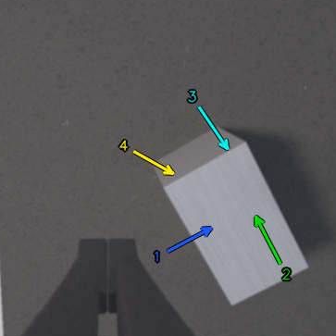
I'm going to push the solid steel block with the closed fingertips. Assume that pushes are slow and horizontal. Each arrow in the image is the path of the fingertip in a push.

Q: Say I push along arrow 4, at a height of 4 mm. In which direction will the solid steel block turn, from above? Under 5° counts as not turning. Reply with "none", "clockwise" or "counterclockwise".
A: none

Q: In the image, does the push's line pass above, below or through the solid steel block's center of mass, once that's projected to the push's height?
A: Through it

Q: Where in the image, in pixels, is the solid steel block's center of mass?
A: [224, 211]
